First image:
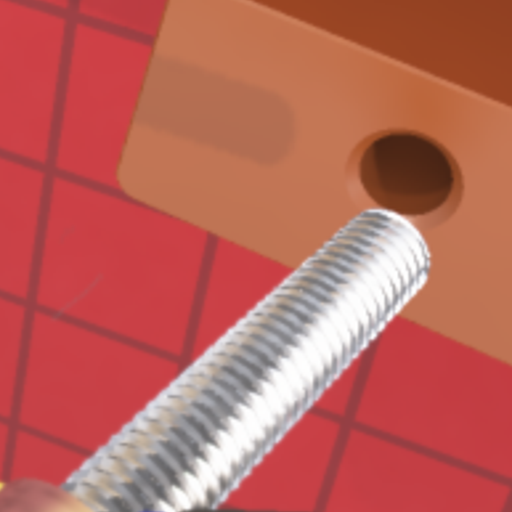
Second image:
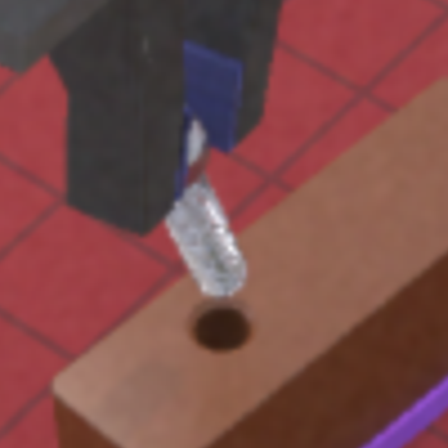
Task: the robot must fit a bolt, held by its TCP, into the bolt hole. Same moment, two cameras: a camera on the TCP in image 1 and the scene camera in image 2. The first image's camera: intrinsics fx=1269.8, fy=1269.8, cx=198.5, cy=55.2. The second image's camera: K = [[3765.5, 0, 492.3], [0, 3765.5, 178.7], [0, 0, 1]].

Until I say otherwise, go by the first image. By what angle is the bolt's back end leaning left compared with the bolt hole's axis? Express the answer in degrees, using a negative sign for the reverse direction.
17

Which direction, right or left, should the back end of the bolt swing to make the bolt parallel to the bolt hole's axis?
Right

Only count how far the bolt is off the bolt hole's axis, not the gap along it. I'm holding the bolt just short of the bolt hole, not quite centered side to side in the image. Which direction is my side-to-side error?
Rightward.
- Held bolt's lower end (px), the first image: (389, 248)
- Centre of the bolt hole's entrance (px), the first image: (403, 181)
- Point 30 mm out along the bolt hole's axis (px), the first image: (329, 393)
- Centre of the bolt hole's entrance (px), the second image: (222, 324)
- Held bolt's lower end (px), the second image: (221, 274)
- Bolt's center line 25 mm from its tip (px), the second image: (188, 203)
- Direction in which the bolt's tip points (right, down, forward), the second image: [0.12, 0.42, 0.90]
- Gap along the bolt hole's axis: 11.1 mm
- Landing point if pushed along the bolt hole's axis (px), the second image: (224, 320)
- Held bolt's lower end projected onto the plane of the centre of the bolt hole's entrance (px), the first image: (412, 182)
